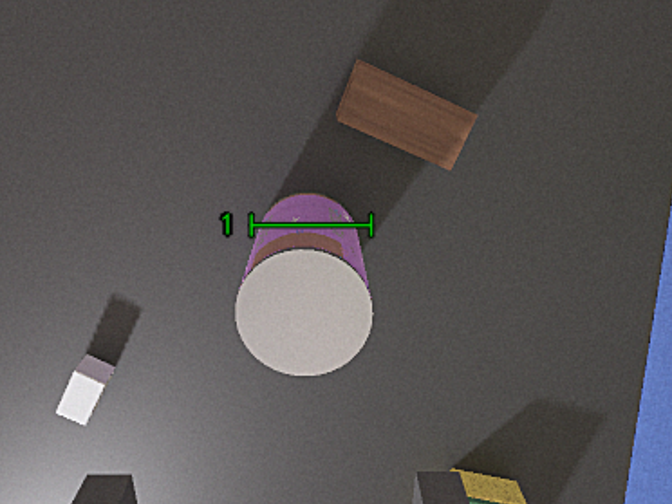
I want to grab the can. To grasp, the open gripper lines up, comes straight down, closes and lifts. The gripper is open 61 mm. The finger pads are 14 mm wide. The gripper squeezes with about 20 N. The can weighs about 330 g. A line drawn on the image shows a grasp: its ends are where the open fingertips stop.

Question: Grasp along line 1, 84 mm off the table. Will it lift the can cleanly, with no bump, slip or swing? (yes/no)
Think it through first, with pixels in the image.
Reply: Open fingertips: (251, 225) and (371, 225)
Way in: clear.
The fingers overlap it by 38 mm from their tips.
They meet a corner or a slope.
That's too steep for friction to hold.
Answer: no
